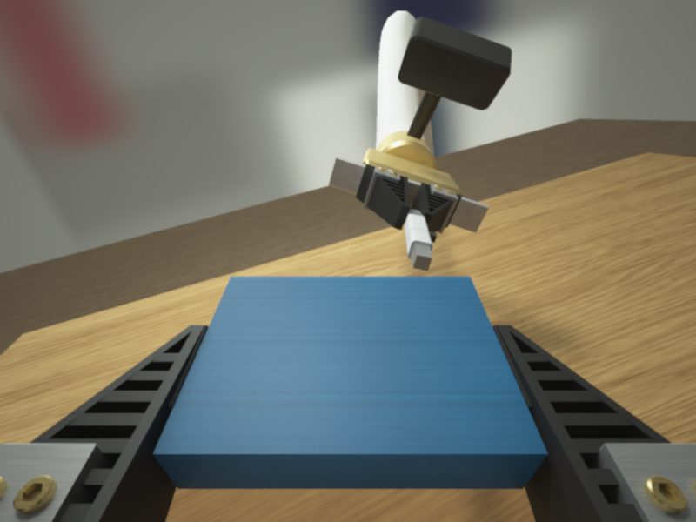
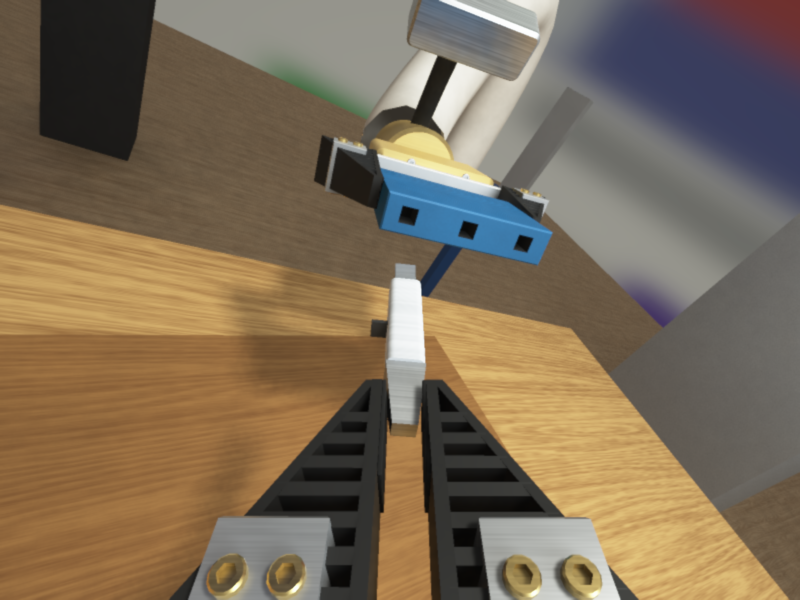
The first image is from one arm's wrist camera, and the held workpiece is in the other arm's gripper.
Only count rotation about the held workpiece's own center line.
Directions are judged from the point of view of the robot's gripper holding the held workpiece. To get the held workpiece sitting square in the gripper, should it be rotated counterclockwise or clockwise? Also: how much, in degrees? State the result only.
7.0° counterclockwise
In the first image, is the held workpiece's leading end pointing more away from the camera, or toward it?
toward
